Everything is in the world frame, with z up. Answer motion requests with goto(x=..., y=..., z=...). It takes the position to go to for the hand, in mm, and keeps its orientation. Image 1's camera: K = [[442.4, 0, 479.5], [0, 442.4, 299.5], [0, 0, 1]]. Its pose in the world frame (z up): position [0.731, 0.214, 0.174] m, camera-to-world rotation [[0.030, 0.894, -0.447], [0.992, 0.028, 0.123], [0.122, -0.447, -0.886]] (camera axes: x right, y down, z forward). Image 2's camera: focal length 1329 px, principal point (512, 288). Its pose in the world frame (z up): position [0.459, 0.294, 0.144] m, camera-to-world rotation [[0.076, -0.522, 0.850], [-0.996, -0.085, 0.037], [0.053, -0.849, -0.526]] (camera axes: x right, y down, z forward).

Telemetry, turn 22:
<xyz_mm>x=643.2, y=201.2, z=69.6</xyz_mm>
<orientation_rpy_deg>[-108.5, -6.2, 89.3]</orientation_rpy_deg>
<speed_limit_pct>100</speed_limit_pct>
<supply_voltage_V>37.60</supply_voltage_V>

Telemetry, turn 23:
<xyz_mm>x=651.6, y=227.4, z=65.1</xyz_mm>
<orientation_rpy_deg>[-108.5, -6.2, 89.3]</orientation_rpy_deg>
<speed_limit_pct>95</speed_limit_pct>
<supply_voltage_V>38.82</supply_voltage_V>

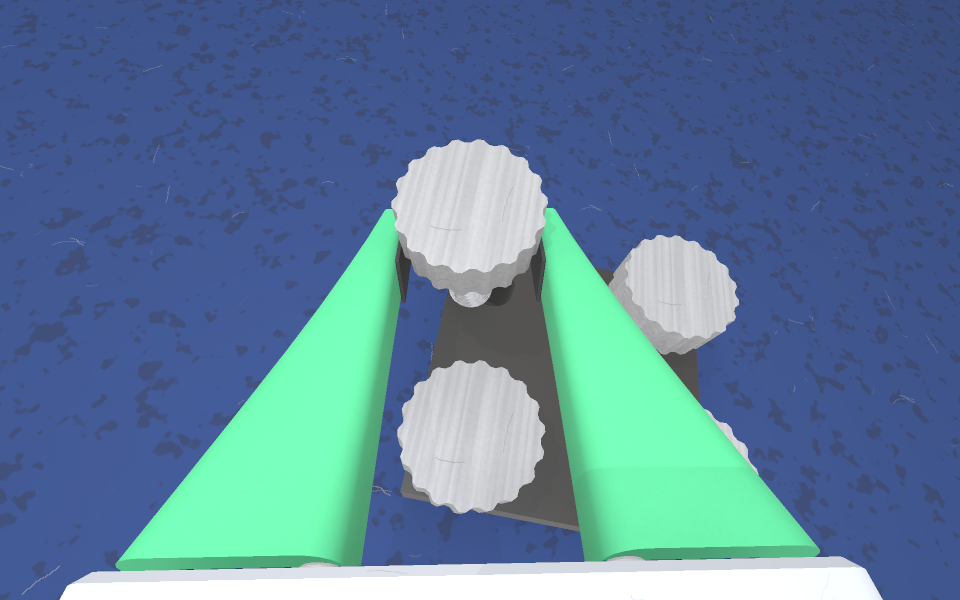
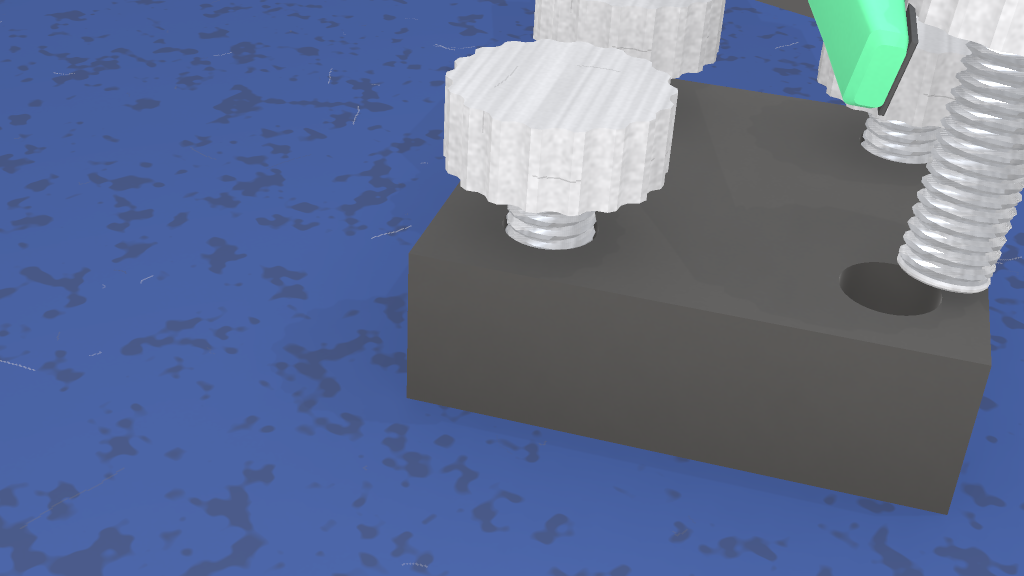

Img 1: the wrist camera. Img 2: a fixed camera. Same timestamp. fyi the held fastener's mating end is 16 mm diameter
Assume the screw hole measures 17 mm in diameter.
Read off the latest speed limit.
95%
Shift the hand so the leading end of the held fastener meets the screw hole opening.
goto(x=649.2, y=236.0, z=62.8)
